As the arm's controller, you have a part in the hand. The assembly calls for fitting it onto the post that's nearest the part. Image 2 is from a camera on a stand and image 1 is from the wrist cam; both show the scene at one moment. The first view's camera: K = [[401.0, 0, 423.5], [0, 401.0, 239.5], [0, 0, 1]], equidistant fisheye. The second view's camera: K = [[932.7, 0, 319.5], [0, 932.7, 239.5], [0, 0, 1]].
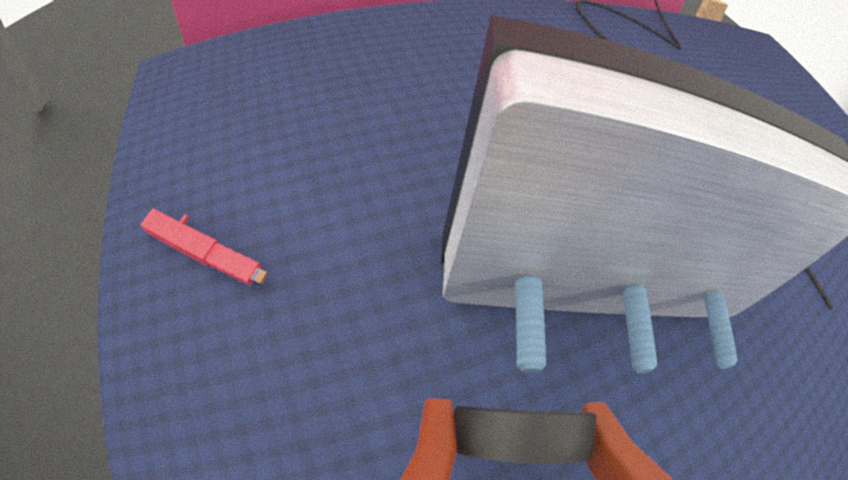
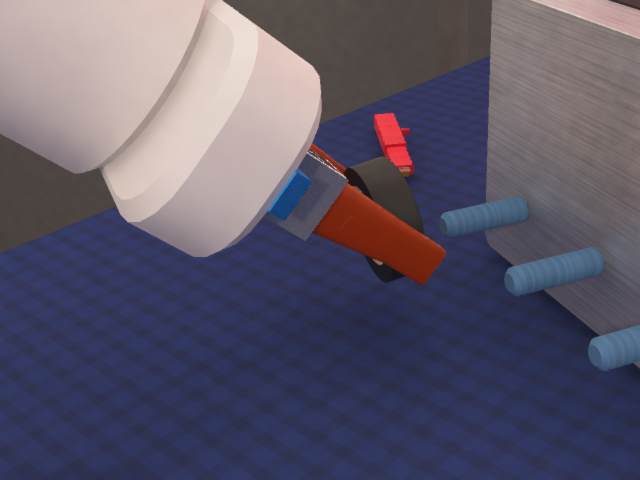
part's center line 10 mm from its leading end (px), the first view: (522, 444)
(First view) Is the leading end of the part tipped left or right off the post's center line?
right
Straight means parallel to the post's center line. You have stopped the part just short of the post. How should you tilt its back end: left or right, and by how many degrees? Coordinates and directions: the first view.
Right, 5°
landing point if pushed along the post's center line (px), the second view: (437, 205)
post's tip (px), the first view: (531, 370)
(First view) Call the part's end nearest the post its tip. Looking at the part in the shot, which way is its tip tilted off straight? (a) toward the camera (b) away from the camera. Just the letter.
a
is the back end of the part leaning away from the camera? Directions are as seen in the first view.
yes
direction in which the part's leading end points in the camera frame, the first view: [0.12, -0.91, 0.39]
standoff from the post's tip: 14 mm
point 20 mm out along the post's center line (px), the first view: (531, 432)
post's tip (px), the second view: (443, 226)
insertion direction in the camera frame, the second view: [0.93, -0.21, 0.30]
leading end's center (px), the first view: (525, 410)
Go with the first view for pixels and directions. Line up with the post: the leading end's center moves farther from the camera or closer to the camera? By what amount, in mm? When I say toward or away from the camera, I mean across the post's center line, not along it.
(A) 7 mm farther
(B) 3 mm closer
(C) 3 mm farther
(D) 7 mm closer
A
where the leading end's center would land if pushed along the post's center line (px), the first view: (525, 365)
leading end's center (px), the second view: (401, 213)
